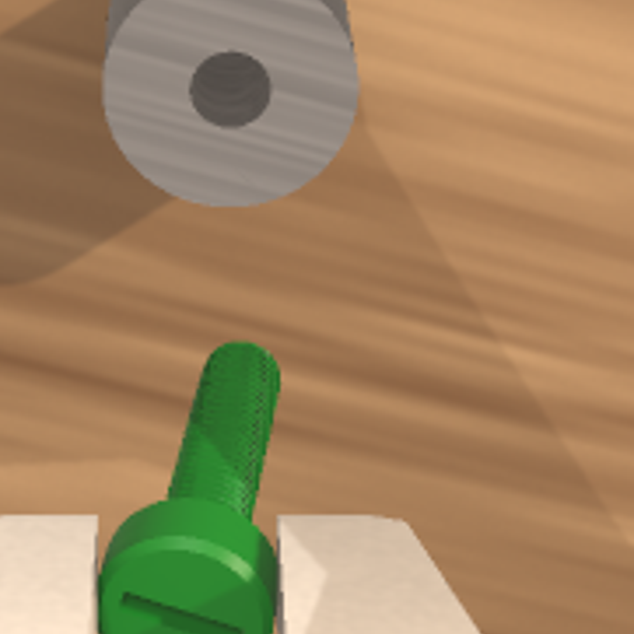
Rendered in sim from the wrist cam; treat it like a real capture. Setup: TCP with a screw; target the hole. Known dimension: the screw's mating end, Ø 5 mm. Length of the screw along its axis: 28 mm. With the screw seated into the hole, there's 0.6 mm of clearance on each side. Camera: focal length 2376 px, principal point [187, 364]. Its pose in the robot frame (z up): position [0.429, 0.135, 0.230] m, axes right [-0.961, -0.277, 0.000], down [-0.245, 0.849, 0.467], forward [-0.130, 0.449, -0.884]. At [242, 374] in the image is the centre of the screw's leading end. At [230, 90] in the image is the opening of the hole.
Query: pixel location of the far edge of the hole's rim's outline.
[232, 127]
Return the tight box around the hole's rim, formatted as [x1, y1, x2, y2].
[190, 51, 271, 127]
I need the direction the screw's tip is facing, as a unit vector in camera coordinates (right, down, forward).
[0.13, -0.45, 0.88]
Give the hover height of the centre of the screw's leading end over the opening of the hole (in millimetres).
41.8
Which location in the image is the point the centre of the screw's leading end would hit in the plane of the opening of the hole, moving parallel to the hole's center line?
[231, 120]
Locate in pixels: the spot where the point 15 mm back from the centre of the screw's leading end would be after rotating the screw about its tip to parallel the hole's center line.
[247, 500]
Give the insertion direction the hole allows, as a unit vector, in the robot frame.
[0.00, 0.00, -1.00]
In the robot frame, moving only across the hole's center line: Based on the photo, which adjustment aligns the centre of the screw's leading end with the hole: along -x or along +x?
+x
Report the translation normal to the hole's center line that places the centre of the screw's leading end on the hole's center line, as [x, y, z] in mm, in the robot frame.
[0.8, -2.4, 0.0]
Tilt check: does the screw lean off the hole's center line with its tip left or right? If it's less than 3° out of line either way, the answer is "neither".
right
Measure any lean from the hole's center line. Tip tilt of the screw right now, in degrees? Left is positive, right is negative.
-8°
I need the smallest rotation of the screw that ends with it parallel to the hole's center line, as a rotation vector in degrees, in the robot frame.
[2, -8, 0]
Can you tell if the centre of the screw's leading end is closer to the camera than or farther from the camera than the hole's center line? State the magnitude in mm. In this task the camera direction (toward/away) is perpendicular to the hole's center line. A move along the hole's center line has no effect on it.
2.5 mm farther
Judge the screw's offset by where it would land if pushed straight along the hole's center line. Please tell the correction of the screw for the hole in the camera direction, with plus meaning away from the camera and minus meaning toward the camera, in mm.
-2.5 mm
